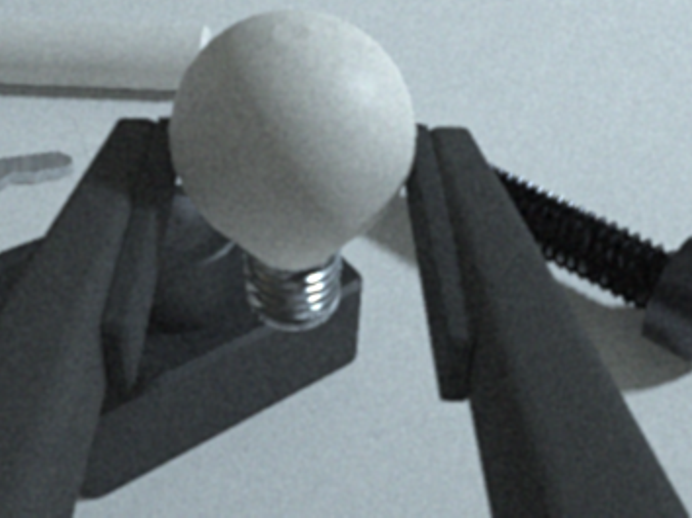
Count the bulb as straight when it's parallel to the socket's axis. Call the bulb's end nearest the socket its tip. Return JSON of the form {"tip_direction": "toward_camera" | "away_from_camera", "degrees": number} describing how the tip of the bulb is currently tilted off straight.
{"tip_direction": "away_from_camera", "degrees": 9.1}

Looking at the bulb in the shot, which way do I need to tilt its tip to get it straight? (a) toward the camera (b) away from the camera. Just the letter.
a

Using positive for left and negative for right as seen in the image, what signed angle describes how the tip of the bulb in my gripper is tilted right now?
-2.2°

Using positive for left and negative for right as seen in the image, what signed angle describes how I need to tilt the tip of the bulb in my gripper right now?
2.2°

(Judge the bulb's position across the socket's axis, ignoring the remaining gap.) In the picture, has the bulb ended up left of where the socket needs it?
No

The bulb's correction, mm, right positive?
-15.9 mm

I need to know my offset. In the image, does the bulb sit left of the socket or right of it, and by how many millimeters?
Right of it, 15.9 mm

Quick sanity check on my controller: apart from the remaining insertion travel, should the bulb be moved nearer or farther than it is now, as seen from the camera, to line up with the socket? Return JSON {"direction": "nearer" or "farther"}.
{"direction": "farther"}
